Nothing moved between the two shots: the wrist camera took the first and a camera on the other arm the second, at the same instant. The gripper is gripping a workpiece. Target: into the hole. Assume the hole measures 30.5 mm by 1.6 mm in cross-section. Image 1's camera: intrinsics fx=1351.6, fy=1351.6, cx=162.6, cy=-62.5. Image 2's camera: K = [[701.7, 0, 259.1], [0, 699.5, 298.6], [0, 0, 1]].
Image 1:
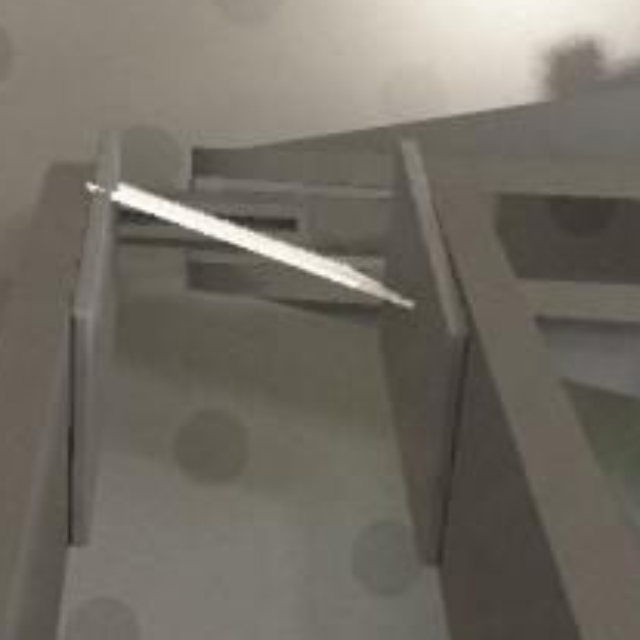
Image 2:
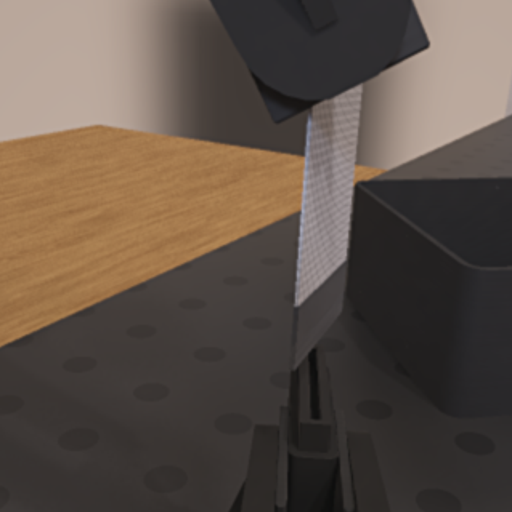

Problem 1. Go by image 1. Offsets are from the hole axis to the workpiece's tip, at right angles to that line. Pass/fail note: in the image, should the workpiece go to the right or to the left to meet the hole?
To the left
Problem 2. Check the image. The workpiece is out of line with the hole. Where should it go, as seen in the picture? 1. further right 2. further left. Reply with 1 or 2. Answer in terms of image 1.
2
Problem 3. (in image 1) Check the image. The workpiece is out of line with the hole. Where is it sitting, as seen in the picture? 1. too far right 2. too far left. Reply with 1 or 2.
1
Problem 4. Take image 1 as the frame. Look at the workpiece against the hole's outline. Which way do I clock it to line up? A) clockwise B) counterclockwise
B
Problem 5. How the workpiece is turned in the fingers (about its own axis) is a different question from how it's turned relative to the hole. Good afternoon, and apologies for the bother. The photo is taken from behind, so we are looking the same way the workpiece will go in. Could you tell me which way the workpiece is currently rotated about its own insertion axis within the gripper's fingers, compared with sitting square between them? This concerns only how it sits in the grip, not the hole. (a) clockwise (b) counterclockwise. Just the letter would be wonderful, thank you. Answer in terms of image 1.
a
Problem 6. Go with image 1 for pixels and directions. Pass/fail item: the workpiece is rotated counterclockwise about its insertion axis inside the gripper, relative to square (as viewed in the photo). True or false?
False
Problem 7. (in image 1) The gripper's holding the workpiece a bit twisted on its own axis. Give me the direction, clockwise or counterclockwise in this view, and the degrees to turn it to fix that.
Counterclockwise, 17°
